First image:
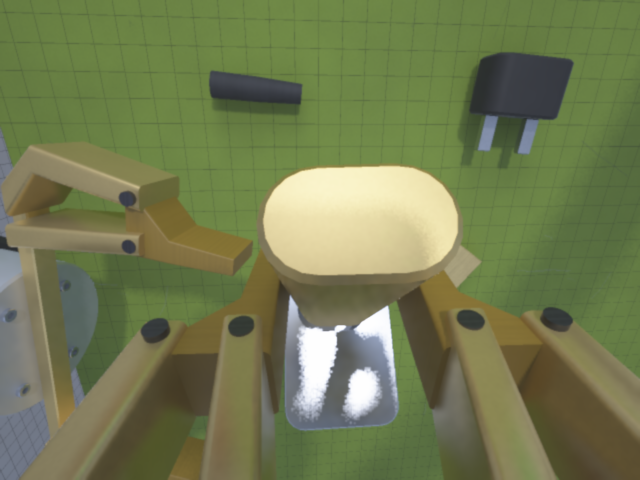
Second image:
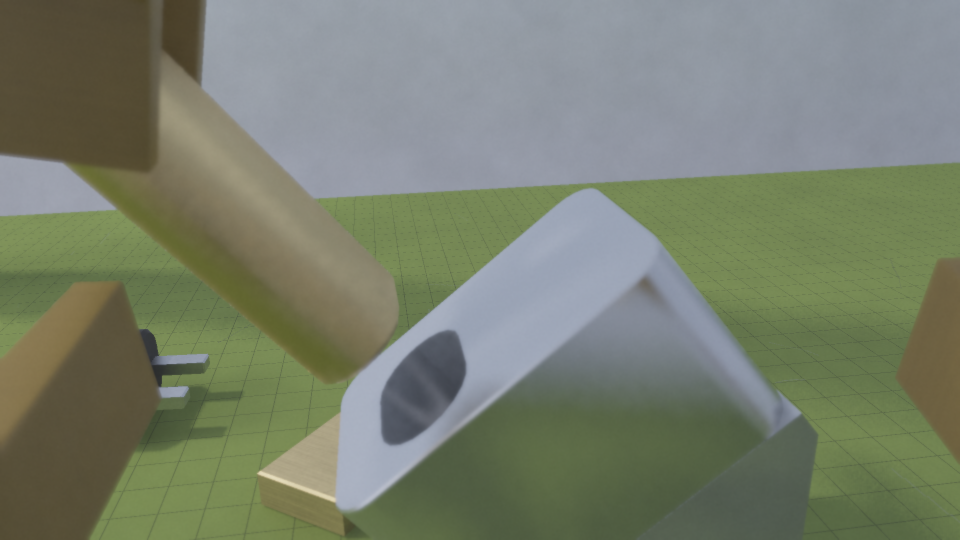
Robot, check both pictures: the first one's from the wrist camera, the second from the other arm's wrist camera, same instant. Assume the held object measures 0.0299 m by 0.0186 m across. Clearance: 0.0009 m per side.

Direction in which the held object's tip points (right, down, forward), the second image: [0.62, 0.66, 0.42]
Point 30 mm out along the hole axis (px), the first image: (340, 299)
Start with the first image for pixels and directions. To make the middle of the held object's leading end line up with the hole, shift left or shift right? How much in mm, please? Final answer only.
0.0 mm
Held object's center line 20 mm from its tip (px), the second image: (280, 254)
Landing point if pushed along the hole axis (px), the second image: (419, 384)
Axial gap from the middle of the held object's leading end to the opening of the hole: 15.6 mm
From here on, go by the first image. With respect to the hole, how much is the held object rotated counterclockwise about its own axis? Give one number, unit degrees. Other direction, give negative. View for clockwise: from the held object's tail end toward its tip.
-1
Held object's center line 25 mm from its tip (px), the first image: (338, 294)
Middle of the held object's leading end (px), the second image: (362, 329)
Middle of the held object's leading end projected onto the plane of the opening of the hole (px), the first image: (332, 307)
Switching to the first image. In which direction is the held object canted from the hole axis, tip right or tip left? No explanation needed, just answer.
Right
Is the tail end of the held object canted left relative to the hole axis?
Yes
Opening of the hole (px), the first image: (332, 308)
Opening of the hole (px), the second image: (421, 383)
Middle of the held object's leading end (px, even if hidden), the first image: (336, 303)
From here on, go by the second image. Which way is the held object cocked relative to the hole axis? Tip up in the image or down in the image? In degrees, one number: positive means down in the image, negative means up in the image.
-1
